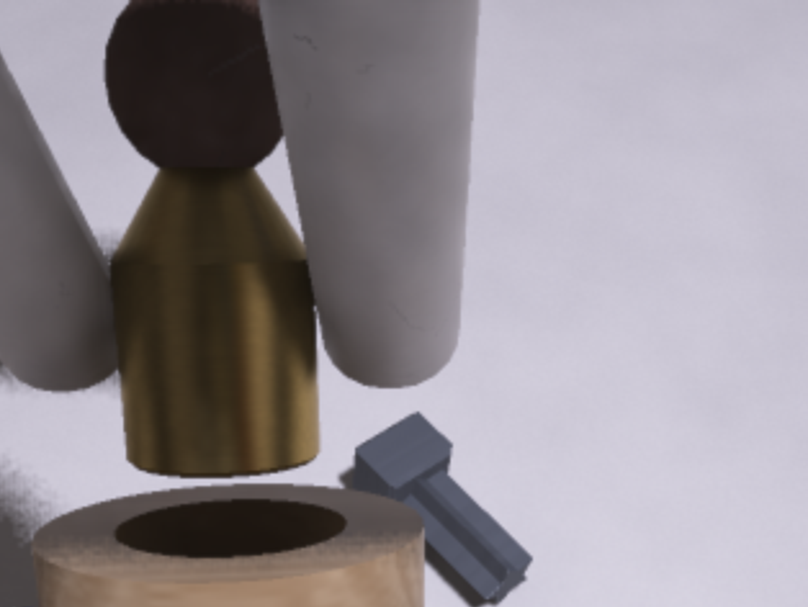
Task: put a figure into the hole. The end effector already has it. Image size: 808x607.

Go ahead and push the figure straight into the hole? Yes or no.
Yes. It's lined up and straight, so push it straight in.

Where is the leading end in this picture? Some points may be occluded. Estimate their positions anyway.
[225, 459]

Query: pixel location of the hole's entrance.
[231, 525]

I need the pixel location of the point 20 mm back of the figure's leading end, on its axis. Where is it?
[208, 184]

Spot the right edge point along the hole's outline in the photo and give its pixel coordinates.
[346, 520]

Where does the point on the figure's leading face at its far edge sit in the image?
[224, 442]

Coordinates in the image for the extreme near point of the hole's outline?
[233, 557]

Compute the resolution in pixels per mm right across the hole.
12.7

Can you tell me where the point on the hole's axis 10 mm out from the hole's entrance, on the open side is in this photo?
[224, 400]

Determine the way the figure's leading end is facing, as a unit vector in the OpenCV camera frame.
[0.01, 0.95, 0.33]

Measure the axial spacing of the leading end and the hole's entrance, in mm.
6

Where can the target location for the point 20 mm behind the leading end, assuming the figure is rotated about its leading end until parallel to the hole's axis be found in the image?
[208, 184]

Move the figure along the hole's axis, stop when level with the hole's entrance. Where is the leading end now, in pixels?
[229, 529]

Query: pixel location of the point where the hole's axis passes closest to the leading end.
[227, 456]
